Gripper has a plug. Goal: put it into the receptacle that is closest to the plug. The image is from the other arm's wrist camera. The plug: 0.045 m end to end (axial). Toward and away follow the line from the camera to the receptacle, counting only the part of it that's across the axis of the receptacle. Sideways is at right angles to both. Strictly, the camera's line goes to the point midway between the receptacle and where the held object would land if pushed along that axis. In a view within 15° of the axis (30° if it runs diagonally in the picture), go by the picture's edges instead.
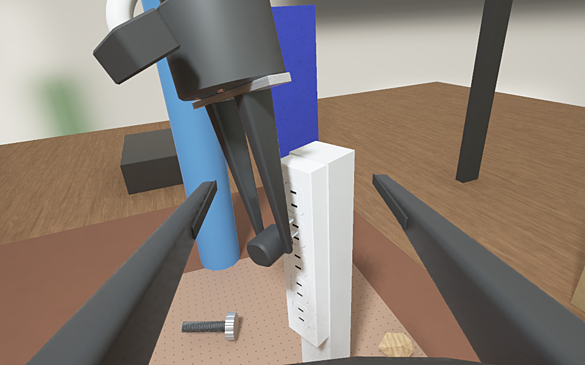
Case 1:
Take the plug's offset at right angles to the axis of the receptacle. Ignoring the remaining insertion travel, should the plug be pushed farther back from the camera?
Yes.

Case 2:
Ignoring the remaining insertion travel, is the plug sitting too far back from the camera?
No.

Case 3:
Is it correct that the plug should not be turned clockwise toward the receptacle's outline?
No

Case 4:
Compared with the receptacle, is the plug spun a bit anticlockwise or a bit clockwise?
anticlockwise

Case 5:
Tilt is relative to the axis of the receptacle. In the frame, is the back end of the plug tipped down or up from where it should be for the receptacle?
down

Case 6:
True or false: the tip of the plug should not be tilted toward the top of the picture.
True

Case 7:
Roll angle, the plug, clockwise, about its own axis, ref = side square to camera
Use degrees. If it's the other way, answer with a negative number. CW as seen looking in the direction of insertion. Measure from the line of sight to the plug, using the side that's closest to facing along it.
31.6

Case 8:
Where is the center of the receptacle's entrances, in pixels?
(295, 232)

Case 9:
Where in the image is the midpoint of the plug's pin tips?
(293, 225)

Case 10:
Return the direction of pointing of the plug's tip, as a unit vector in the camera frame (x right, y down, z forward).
[0.61, -0.44, 0.66]

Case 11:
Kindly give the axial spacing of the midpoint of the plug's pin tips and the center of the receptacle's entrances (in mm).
3 mm

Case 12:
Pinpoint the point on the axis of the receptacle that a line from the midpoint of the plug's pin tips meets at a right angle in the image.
(293, 233)

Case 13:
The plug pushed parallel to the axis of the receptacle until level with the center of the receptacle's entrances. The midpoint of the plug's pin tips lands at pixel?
(295, 224)

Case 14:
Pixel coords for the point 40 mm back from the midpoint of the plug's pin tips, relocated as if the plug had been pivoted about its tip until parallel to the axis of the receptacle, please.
(258, 246)
